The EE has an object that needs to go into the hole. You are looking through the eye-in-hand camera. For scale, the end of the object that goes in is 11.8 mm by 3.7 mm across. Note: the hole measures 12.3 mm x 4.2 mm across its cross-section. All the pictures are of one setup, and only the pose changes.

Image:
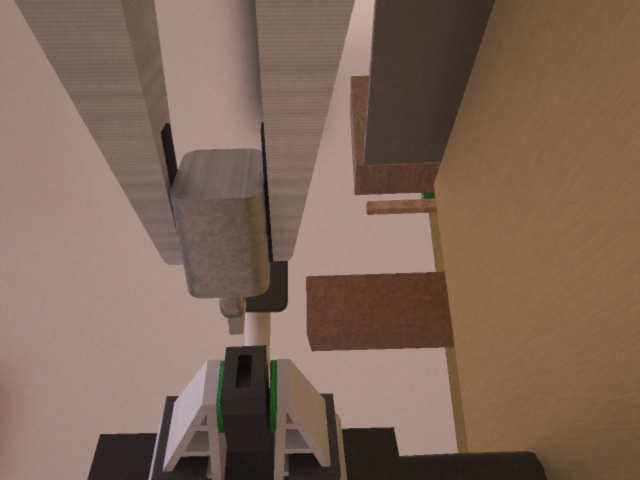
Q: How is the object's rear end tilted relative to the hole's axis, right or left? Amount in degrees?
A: 0.0 deg
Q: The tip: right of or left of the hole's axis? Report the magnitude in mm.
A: 0.0 mm
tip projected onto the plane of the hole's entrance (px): (244, 370)

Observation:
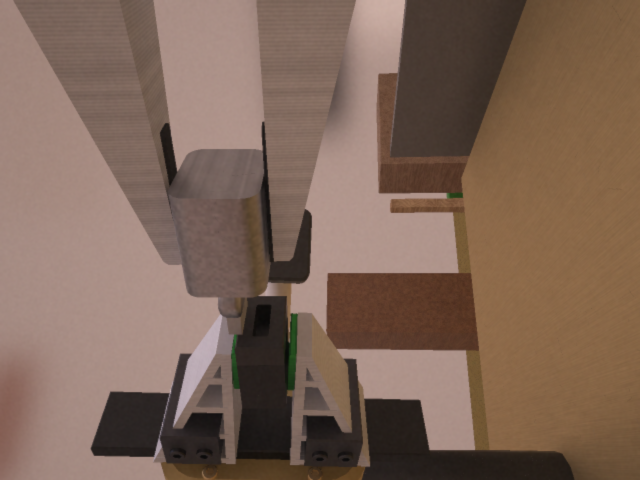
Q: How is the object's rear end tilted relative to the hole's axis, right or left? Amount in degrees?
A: 0.0 deg
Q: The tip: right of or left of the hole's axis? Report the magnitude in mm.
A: left, 6.3 mm
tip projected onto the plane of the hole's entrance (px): (238, 320)

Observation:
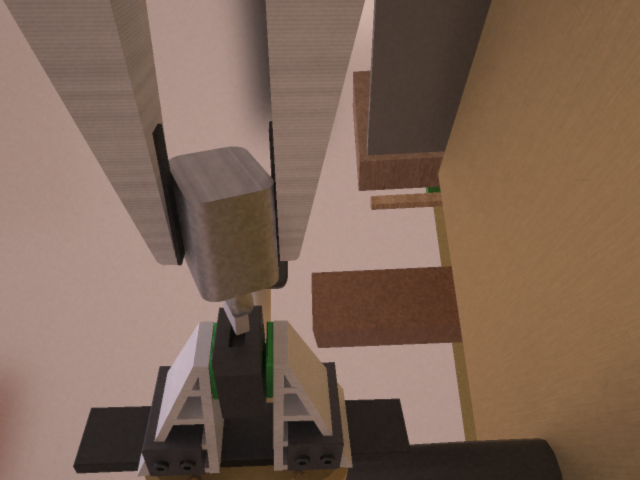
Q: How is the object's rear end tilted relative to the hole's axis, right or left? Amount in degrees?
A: right, 1.0 deg
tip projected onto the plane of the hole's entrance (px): (237, 330)

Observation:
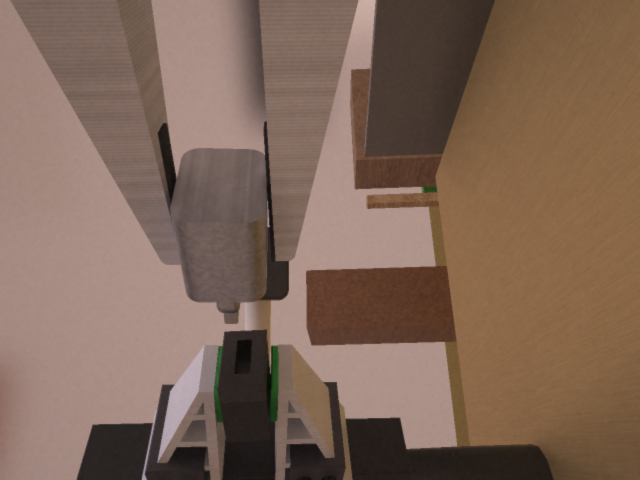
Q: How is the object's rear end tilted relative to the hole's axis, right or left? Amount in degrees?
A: right, 1.3 deg
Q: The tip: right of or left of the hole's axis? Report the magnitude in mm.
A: left, 1.3 mm
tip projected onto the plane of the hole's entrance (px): (236, 334)

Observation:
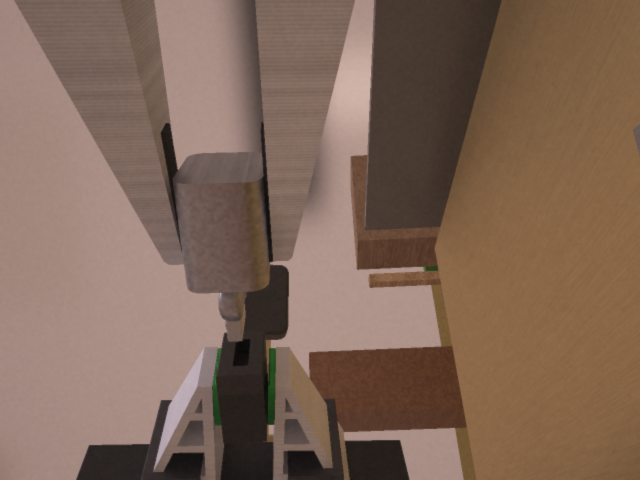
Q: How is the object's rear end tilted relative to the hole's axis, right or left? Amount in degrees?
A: 0.0 deg
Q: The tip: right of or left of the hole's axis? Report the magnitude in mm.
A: left, 0.7 mm
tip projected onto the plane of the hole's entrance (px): (240, 364)

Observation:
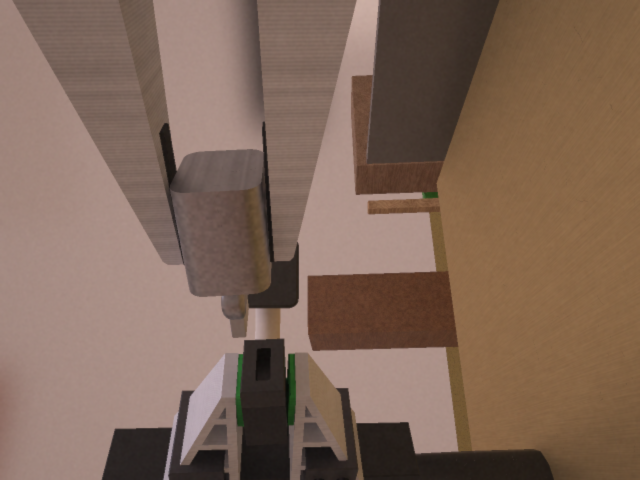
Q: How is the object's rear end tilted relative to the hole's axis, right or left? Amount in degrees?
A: left, 1.0 deg
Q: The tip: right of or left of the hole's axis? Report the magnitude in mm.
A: left, 5.0 mm
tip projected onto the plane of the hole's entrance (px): (246, 370)

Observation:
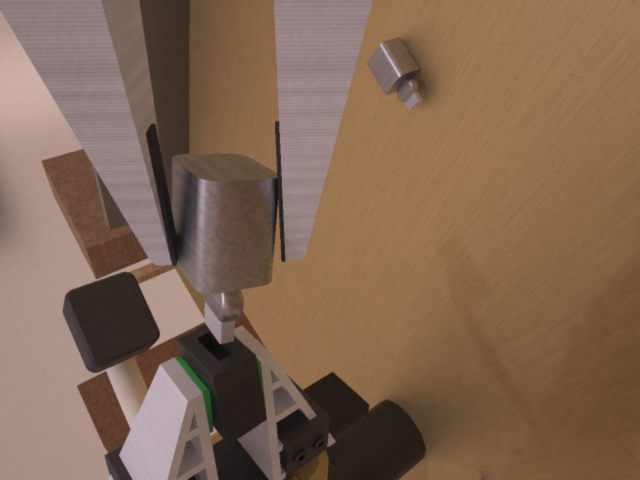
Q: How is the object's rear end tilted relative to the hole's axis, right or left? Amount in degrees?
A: right, 12.0 deg
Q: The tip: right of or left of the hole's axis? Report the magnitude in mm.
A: right, 1.8 mm
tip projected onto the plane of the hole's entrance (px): (221, 342)
